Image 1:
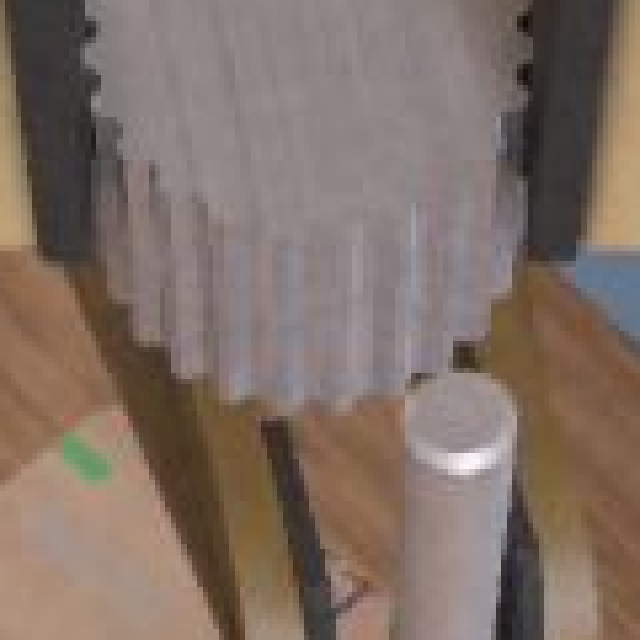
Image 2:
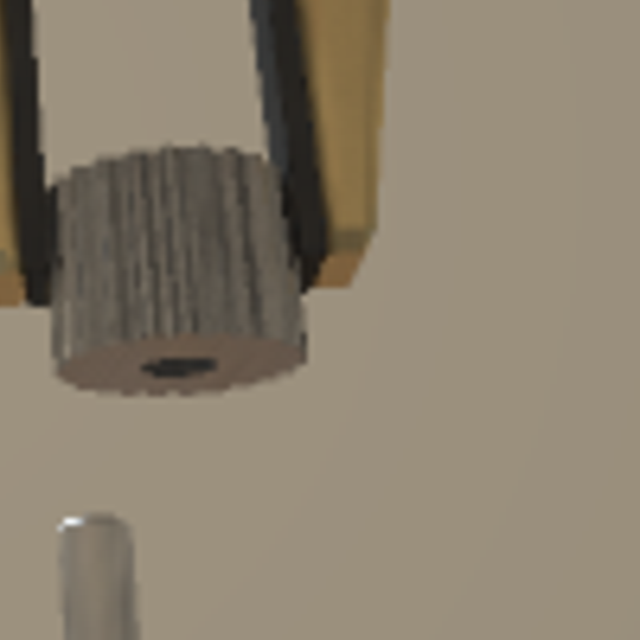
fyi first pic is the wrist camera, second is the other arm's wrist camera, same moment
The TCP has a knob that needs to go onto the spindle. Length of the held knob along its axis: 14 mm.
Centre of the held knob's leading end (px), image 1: [308, 232]
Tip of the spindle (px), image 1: [460, 414]
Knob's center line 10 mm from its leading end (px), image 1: [308, 100]
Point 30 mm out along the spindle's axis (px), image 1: [493, 24]
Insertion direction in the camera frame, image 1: [0.00, 0.41, 0.91]
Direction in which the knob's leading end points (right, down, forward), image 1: [0.00, 0.41, 0.91]
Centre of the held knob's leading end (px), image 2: [179, 367]
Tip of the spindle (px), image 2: [93, 520]
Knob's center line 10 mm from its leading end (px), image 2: [167, 240]
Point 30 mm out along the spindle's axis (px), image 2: [66, 150]
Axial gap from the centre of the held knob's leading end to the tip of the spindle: 10.6 mm
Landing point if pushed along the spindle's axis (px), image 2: [193, 510]
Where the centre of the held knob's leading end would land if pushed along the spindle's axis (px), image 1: [308, 356]

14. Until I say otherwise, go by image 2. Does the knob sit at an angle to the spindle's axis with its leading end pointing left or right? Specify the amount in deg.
0.0°

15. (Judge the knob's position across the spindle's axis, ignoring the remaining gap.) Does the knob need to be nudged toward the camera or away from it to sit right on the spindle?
Away from it

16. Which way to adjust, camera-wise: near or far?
Far.

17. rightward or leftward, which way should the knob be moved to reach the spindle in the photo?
leftward

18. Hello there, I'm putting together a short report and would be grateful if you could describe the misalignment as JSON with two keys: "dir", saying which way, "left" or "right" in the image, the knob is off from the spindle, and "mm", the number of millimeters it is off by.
{"dir": "right", "mm": 7.2}
